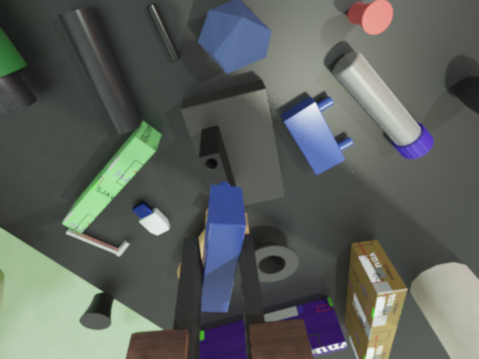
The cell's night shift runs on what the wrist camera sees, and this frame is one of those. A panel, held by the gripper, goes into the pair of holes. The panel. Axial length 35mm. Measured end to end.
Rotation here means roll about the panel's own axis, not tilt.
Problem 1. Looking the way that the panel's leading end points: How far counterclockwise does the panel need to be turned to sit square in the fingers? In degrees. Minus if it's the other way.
+10
